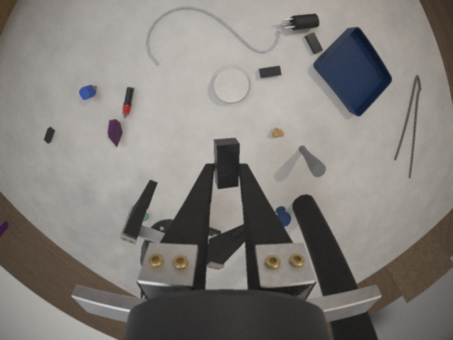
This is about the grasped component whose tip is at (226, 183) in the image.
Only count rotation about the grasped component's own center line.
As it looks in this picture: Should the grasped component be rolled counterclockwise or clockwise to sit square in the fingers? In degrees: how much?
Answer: Clockwise, 13°
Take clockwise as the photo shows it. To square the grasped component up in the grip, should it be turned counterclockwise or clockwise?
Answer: Clockwise
